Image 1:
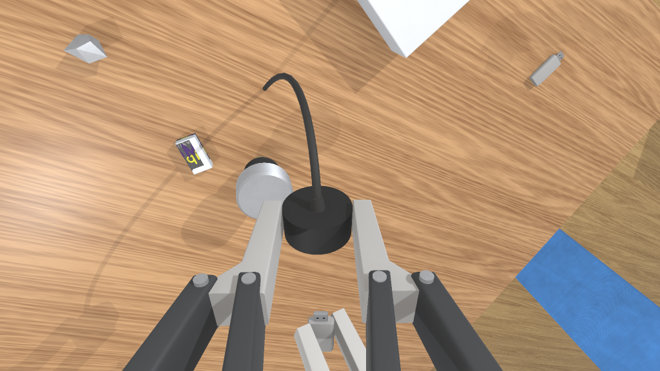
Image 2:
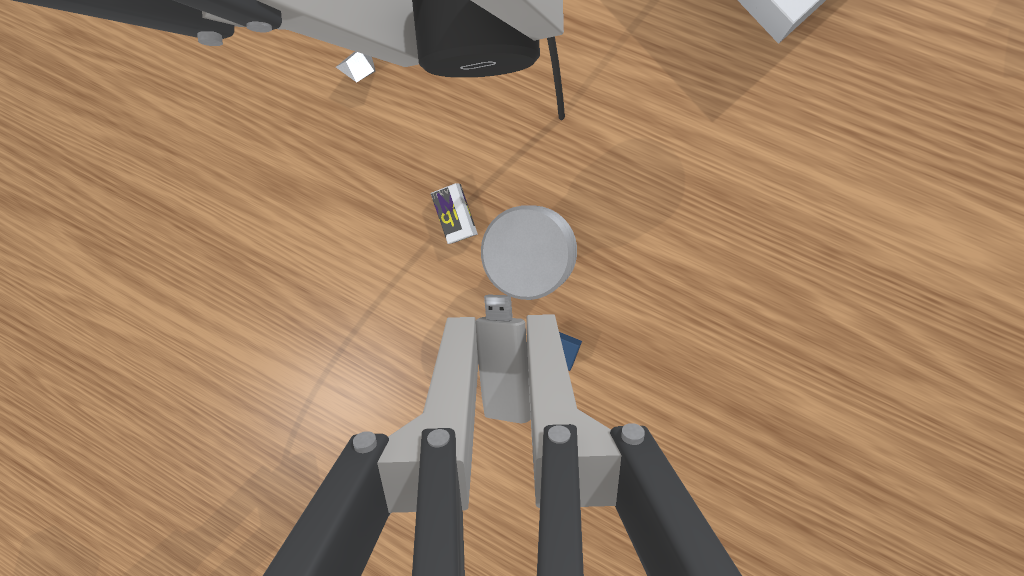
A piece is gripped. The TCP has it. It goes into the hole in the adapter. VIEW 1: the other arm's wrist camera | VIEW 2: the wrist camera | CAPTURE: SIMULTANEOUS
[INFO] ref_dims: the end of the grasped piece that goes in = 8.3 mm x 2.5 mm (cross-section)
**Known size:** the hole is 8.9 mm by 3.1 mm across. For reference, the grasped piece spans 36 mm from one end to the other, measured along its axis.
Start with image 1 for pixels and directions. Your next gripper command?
Turn the piece 2 deg clockwise, as seen from its back end. Then slide it straight in.
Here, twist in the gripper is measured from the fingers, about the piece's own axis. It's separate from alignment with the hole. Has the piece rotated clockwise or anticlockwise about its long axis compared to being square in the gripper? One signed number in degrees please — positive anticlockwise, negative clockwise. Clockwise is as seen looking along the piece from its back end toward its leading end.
29
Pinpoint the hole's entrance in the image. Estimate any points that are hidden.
(318,234)
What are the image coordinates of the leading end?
(320,312)
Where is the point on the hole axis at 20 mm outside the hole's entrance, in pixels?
(319,264)
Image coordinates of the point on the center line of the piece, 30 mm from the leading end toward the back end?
(321,341)
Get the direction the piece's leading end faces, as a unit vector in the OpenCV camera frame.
[0.00, -0.81, -0.59]
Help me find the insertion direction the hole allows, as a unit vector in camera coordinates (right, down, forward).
[0.00, -0.81, -0.59]
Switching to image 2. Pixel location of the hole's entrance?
(478,65)
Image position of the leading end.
(497,295)
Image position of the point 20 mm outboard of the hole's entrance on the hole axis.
(484,146)
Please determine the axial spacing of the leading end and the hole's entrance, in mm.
60.5 mm
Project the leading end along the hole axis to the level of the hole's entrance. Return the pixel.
(477,65)
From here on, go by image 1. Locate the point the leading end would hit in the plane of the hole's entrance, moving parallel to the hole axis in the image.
(318,234)
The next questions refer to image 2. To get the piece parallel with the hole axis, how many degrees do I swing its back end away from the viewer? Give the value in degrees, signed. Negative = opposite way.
0
